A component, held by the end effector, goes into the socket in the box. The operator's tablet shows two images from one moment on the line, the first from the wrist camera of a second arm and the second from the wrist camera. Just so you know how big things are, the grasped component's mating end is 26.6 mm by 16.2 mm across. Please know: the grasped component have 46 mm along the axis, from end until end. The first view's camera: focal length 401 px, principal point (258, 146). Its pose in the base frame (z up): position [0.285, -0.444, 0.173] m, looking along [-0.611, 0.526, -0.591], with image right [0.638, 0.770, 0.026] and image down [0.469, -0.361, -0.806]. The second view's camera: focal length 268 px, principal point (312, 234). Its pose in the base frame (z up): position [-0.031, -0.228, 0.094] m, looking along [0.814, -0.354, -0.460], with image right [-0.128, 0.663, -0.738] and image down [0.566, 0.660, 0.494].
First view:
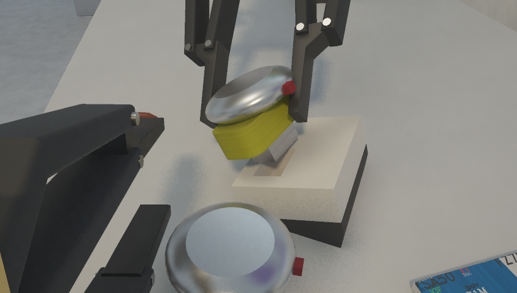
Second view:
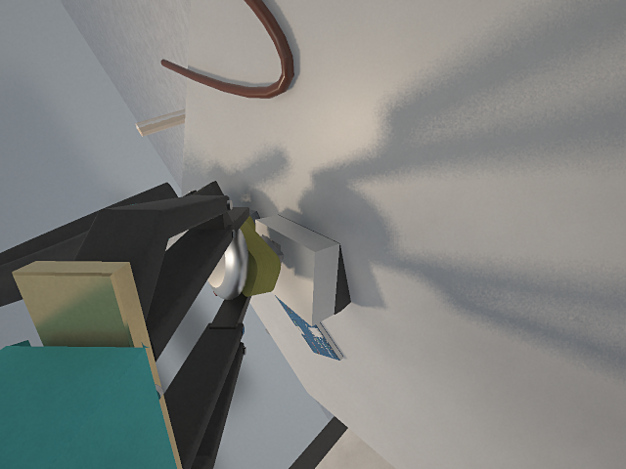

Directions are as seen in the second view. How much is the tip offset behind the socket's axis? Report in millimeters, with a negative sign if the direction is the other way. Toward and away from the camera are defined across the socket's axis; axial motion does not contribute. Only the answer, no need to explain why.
-6.8
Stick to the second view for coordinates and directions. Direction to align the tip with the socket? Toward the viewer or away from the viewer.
away
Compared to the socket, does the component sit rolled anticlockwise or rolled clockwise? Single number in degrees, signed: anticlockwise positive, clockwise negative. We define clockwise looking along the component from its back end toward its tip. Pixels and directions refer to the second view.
-13
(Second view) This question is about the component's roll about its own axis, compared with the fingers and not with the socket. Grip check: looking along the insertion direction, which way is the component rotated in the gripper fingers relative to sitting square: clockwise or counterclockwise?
Clockwise
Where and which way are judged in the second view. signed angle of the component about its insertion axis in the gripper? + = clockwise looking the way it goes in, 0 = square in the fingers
+16°
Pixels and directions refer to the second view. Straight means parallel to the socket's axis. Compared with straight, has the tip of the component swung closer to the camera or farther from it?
farther
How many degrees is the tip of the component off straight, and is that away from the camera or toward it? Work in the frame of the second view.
6°, away from the camera
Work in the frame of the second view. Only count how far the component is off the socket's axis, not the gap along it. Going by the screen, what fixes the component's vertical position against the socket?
Bring it higher
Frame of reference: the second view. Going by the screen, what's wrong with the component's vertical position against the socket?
It's low
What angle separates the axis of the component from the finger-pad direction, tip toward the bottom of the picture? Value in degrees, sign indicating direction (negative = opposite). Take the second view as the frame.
11
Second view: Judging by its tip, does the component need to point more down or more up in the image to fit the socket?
up
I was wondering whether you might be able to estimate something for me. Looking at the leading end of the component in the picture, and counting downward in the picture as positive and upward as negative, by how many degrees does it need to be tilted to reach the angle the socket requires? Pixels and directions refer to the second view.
-10°
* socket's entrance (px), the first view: (275, 161)
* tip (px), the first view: (277, 149)
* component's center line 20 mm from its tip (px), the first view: (263, 121)
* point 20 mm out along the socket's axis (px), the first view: (266, 132)
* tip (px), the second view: (272, 253)
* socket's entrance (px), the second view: (271, 249)
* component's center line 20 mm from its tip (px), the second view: (249, 256)
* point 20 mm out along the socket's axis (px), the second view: (248, 256)
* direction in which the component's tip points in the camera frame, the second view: [0.74, -0.03, 0.68]
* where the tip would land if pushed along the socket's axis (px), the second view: (276, 252)
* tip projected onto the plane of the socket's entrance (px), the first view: (278, 154)
